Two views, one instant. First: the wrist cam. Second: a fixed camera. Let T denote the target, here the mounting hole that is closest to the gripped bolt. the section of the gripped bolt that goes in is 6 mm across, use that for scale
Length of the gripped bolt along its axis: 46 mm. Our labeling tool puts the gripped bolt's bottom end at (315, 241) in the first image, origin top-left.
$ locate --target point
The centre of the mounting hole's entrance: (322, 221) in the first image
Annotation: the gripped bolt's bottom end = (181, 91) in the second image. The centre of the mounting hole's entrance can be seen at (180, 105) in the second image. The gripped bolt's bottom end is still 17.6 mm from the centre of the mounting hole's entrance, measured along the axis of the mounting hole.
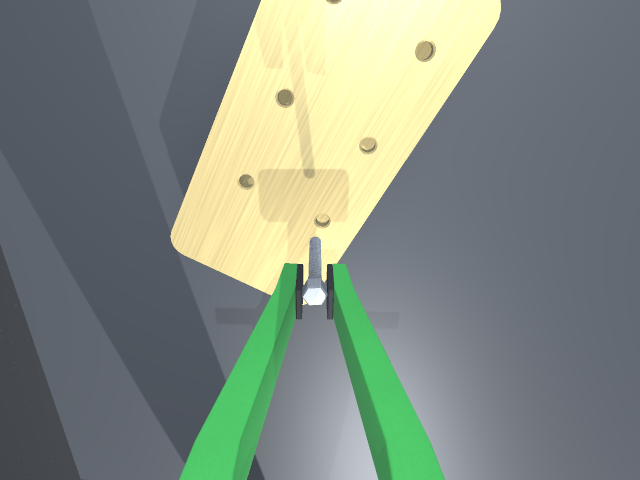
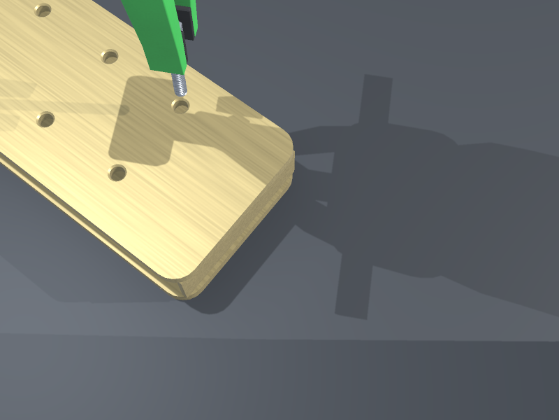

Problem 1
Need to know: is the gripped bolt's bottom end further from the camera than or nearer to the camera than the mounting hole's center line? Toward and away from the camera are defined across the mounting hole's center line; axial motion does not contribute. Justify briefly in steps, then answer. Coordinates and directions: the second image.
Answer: The second image: tip at (181, 91), mounting hole at (180, 105)
The first image: tip at (315, 241), mounting hole at (322, 221)
Let g be the gap along the axis, d the offset away from the second image's camera, and s the offset to the right in the second image
s ≈ 1.9 mm
In the second image it looks 6.1 mm out along the axis: 0.53 g + 0.85 d = 6.1
In the first image it looks 10.6 mm out along the axis: 0.42 g - 0.45 d + 0.79 s = 10.6
Solving: g = 17.6 mm, d = -3.8 mm
Answer: Nearer
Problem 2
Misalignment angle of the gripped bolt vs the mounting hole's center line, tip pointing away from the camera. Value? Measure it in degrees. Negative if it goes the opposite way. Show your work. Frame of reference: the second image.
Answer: Tip at (181, 91)
10 mm back along its center line: (178, 78)
If it were straight, that would be at (178, 79)
The difference has a component of 1.0 px further from the camera
At about 1.89 px/mm, that's 1.0 / 1.89 = 0.5 mm
Its tail end leans asin(0.5 / 10) = 3° that way, so its tip points nearer to the camera
Answer: -3
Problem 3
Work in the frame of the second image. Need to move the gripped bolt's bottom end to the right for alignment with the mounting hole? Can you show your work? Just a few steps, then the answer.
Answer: Tip at (181, 91), mounting hole at (180, 105)
Gap along the axis ≈ 17.6 mm
Pushed straight in, it lands at (185, 111)
Its miss has a component of 3.8 px to the right
Scale that way ≈ 2.07 px/mm
Offset = 3.8 / 2.07 = 1.8 mm
Answer: No
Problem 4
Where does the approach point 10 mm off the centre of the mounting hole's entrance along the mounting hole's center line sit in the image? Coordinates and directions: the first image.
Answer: (321, 229)
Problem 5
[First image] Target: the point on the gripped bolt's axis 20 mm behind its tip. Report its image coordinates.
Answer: (315, 262)
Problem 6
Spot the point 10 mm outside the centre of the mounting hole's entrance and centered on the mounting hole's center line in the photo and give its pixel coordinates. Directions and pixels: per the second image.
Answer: (177, 94)
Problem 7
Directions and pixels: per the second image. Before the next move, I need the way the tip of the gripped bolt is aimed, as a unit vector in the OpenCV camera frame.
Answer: [-0.01, 0.44, 0.90]
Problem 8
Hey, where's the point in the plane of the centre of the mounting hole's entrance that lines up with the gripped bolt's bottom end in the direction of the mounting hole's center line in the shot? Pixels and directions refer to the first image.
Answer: (317, 226)
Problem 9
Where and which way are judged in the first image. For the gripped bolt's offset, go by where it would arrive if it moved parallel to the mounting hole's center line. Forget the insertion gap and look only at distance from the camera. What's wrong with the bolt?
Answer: Too far from the camera.
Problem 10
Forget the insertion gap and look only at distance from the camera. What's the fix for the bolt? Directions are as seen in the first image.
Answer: Move it toward the camera.
